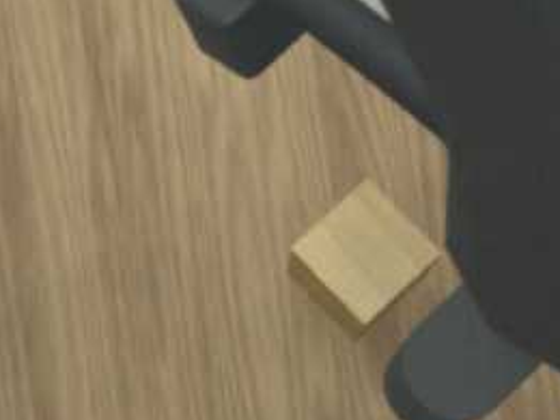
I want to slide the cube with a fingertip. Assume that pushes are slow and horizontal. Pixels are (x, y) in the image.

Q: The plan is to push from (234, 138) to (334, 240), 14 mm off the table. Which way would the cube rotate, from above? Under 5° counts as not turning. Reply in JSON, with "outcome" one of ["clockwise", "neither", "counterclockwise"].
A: {"outcome": "neither"}
